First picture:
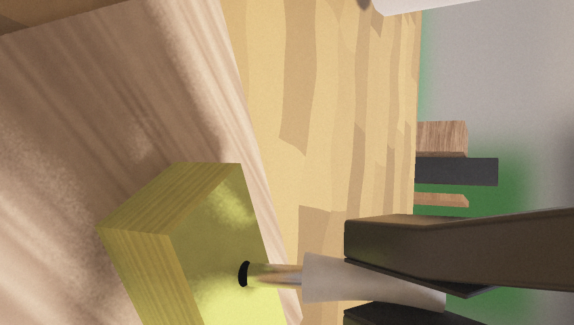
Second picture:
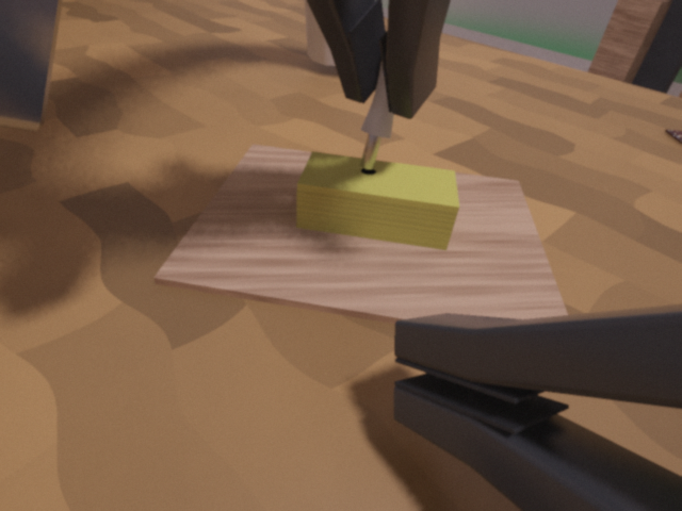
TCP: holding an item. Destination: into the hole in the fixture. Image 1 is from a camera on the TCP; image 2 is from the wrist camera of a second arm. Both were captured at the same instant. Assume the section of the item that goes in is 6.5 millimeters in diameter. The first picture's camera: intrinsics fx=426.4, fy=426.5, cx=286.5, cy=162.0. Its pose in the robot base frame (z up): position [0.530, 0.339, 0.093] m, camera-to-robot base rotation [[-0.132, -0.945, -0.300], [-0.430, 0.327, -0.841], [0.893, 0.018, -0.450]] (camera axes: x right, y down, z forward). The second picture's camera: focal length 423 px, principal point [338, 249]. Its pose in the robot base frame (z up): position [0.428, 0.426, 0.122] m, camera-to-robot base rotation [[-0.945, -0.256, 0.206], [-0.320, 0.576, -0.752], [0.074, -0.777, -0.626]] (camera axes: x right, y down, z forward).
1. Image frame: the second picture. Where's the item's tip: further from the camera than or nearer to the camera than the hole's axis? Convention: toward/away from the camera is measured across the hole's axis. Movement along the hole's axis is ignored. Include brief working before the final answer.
The second picture: tip at [366, 167], hole at [368, 171]
The first picture: tip at [249, 274], hole at [245, 273]
Let g be the gap along the axis, d the offset away from the second picture's camera, and s the offset to the right in the second picture
s ≈ -1.3 mm
In the second picture it looks 1.8 mm out along the axis: 0.88 g + 0.47 d = 1.8
In the first picture it looks 0.0 mm across the axis (down is positive): -0.75 d + 0.66 s = 0.0
Solving: g = 2.7 mm, d = -1.1 mm
Answer: Nearer
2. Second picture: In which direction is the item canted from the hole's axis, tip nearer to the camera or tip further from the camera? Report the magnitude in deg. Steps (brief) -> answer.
If it were straight, the item would be seen about 63° from end-on
It's seen about 78° from end-on
Its rear end leans 78 - 63 = 15° further from the camera, so its tip points nearer to the camera
Answer: Nearer, 15°
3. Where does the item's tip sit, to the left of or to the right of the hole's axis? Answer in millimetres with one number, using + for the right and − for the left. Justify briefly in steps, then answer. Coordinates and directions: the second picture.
Tip at [366, 167], hole at [368, 171]
Gap along the axis ≈ 2.6 mm
Pushed straight in, it lands at [365, 172]
Its miss has a component of 2.9 px to the left
Scale that way ≈ 2.14 px/mm
Offset = 2.9 / 2.14 = 1.4 mm
Answer: -1.4
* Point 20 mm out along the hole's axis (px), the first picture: [308, 283]
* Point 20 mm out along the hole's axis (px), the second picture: [374, 130]
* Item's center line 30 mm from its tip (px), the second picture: [385, 100]
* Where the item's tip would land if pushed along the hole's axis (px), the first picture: [241, 273]
